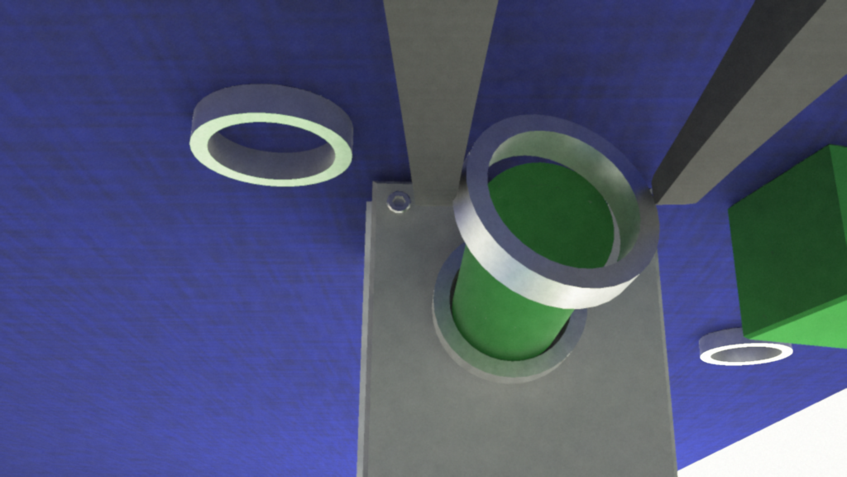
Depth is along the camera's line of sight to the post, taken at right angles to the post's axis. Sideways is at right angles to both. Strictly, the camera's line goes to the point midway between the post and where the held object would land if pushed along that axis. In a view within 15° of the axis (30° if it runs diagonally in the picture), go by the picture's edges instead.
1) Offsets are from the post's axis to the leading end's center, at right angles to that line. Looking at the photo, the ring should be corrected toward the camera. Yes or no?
No

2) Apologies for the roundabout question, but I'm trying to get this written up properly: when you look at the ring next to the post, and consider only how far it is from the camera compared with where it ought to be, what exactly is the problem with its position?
It's too close to the camera

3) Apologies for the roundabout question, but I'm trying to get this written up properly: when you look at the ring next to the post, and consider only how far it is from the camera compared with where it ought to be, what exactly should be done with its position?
Move it farther from the camera

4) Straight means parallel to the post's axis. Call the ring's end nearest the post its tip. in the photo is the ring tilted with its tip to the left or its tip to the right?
left

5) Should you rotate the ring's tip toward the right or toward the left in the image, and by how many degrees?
Toward the right, 9°

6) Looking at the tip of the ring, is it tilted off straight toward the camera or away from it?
Toward

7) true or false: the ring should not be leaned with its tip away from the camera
false
